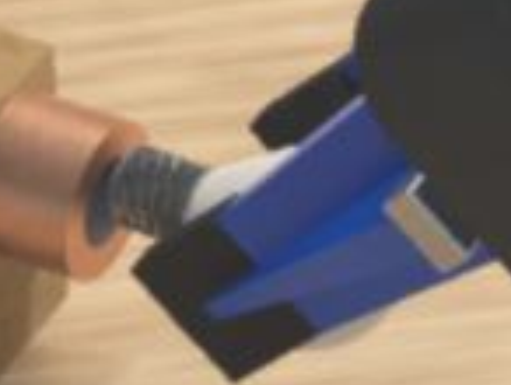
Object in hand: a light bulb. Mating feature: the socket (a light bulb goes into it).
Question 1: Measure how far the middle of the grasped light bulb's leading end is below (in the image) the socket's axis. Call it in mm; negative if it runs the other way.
-3.6

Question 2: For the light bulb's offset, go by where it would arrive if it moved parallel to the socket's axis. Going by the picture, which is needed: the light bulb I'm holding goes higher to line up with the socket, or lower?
lower
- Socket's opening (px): (108, 201)
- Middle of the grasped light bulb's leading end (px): (128, 183)
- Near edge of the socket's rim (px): (89, 195)
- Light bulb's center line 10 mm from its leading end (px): (184, 203)
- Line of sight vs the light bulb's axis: 66 degrees
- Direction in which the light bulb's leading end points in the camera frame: [-0.90, -0.29, 0.33]
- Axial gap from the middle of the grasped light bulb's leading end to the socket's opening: 2.4 mm
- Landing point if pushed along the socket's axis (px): (114, 179)
